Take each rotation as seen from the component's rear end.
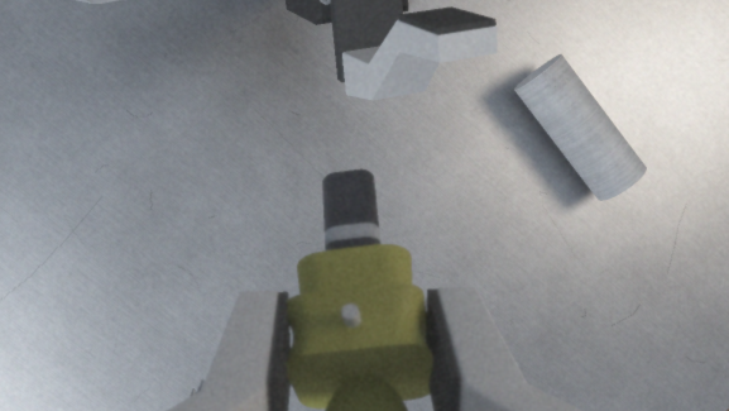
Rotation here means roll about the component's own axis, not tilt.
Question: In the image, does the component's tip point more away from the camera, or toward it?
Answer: away
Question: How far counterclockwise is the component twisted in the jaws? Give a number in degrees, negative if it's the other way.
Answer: 8.0
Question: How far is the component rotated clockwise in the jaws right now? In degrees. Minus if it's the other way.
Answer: -8.0
